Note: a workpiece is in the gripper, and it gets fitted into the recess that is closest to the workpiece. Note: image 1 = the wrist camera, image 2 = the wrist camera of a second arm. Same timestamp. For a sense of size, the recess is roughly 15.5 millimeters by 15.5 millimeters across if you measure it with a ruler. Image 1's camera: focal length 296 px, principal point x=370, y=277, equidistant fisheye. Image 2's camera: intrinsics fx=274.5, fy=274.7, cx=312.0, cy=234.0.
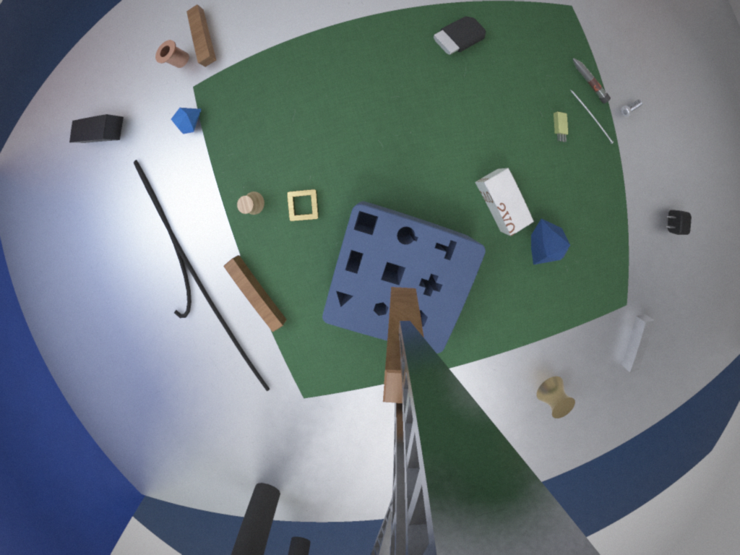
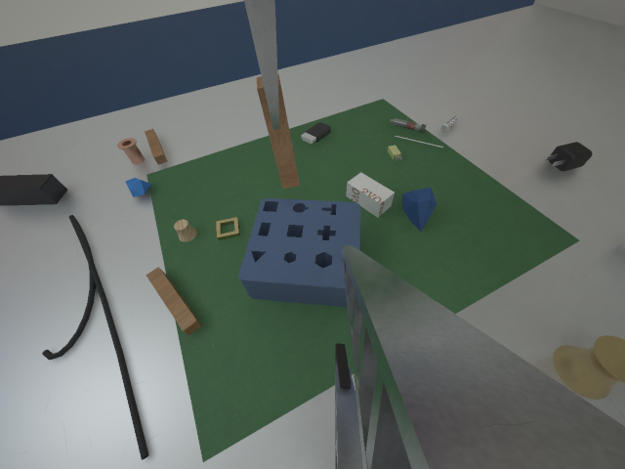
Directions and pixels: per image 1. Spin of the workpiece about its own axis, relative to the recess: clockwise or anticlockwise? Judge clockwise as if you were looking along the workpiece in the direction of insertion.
anticlockwise

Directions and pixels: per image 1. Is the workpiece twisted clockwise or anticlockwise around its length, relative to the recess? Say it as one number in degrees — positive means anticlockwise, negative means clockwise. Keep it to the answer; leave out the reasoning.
15

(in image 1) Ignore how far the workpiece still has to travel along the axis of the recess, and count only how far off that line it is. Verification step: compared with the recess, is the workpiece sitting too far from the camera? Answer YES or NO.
NO

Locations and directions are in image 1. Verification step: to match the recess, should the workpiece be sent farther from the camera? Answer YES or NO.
YES

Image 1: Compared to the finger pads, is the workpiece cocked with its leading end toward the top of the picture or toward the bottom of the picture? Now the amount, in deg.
0 degrees

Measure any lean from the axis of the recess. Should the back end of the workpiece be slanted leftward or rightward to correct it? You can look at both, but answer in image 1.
It should be slanted rightward.

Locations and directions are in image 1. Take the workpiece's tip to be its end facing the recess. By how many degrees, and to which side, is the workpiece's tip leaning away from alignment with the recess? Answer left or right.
3 degrees, right

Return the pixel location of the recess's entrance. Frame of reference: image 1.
x=393, y=273

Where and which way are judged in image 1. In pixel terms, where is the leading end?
x=402, y=298

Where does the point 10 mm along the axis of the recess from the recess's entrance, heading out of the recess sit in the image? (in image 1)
x=393, y=277

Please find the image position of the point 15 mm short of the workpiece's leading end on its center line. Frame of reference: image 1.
x=403, y=308

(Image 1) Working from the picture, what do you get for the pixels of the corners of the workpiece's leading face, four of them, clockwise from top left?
x=392, y=287, x=414, y=288, x=412, y=309, x=391, y=308

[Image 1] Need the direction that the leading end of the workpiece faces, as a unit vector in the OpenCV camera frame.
[0.09, -0.30, 0.95]

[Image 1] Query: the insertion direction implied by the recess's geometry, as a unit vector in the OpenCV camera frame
[0.03, -0.30, 0.95]

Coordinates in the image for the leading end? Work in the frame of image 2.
x=290, y=182

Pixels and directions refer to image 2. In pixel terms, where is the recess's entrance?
x=295, y=230

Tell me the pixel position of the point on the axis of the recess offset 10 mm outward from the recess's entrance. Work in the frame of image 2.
x=294, y=224

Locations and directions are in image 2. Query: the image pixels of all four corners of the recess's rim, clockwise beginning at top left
x=288, y=224, x=303, y=225, x=301, y=237, x=286, y=236

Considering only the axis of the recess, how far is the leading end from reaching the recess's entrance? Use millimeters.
62 mm

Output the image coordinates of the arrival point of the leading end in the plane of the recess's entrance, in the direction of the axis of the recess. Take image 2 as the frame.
x=297, y=227

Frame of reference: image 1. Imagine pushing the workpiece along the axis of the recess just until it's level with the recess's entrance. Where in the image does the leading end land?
x=396, y=269

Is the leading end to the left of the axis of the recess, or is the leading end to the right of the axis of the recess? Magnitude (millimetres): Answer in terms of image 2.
right, 3 mm

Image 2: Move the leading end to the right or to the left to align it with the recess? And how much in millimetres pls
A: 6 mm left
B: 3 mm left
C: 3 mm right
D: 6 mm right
B

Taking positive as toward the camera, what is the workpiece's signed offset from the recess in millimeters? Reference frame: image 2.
-4 mm
